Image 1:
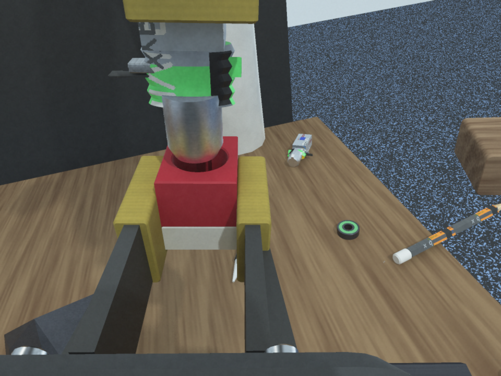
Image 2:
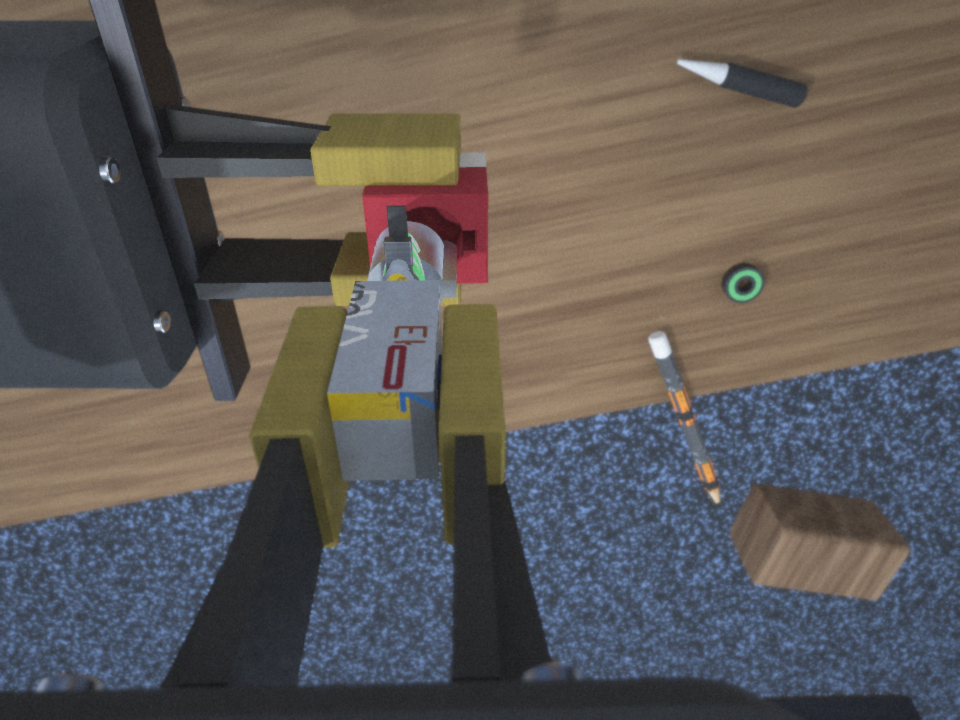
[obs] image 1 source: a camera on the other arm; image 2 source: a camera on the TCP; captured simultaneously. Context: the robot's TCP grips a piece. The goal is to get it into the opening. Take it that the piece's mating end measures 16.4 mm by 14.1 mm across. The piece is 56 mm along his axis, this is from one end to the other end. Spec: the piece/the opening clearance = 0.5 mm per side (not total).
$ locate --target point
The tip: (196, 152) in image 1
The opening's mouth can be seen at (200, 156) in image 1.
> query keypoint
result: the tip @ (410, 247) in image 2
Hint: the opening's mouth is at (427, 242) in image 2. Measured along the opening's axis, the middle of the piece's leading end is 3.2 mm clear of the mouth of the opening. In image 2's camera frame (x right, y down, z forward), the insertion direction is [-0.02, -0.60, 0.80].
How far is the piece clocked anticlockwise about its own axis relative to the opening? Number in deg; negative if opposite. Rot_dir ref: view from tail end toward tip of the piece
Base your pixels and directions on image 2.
0
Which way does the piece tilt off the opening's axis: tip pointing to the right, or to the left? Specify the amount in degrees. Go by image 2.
0°
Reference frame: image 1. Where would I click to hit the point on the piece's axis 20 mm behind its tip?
(190, 76)
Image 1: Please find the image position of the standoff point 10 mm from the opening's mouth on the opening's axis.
(197, 123)
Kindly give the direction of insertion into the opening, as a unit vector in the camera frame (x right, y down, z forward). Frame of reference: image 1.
[-0.02, 0.81, 0.58]
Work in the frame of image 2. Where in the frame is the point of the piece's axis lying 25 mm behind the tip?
(402, 314)
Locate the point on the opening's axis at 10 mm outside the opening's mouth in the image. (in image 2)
(425, 265)
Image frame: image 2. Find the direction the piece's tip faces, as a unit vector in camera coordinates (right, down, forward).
[-0.02, -0.60, 0.80]
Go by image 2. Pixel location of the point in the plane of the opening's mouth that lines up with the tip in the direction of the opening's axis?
(411, 240)
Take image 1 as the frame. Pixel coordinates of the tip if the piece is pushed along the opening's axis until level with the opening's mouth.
(197, 162)
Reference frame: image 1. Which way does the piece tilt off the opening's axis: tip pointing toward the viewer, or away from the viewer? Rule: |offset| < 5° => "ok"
ok
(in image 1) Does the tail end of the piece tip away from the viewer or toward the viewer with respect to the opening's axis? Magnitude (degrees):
0°
